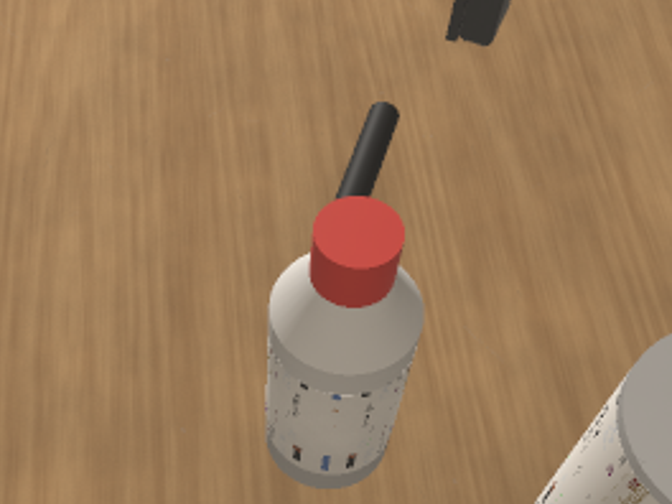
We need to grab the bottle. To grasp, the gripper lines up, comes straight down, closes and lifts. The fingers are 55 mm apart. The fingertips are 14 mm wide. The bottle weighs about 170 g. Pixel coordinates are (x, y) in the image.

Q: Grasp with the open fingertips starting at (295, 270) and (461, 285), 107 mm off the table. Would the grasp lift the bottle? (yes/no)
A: yes
